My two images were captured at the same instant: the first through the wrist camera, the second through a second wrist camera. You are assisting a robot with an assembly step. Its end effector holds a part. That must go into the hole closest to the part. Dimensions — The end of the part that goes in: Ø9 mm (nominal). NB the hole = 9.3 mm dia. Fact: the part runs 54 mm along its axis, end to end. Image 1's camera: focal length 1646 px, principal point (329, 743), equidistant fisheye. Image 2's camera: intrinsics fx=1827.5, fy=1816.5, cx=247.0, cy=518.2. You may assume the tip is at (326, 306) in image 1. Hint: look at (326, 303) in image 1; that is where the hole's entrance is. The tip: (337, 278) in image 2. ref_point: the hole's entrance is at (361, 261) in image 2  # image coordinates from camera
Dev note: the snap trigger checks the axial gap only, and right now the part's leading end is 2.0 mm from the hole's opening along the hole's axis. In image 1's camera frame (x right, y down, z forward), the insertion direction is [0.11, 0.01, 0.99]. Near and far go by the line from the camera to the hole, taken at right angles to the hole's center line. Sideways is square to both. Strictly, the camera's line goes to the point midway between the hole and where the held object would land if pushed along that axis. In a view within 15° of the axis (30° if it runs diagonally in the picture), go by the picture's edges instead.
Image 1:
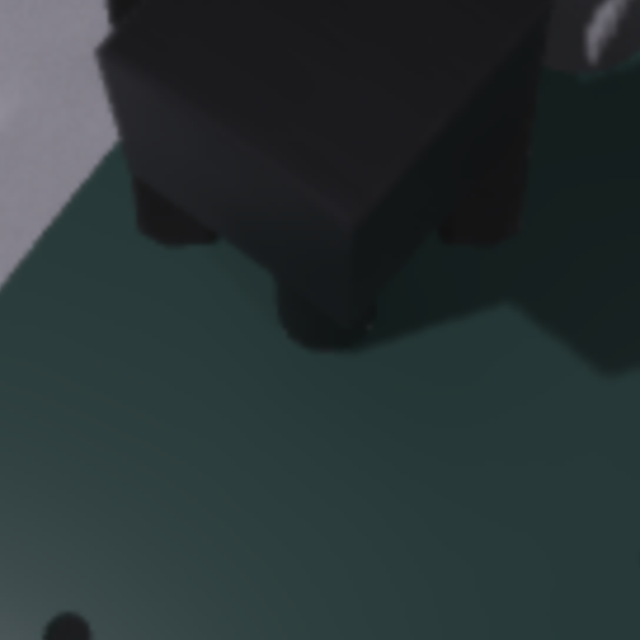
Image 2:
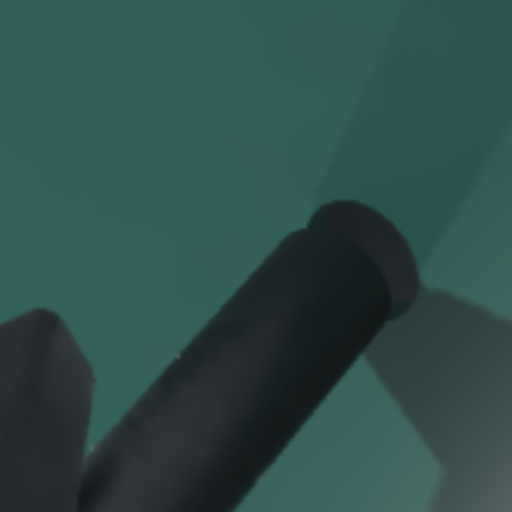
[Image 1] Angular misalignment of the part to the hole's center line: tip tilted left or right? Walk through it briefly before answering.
Tip at (326, 306)
50 mm back along its center line: (324, 50)
If it were straight, that would be at (232, 93)
The difference has a component of 102.1 px right
At about 16.11 px/mm, that's 102.1 / 16.11 = 6.3 mm
Its back end leans asin(6.3 / 50) = 7° that way, so its tip points left
Answer: left
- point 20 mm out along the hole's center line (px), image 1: (298, 237)
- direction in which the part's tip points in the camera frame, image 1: [0.00, 0.07, 1.00]
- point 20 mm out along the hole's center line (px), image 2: (179, 412)
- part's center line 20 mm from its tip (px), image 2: (181, 460)
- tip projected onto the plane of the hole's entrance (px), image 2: (353, 265)
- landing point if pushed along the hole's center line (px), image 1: (328, 312)

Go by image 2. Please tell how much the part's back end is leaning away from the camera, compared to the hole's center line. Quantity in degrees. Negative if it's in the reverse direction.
0
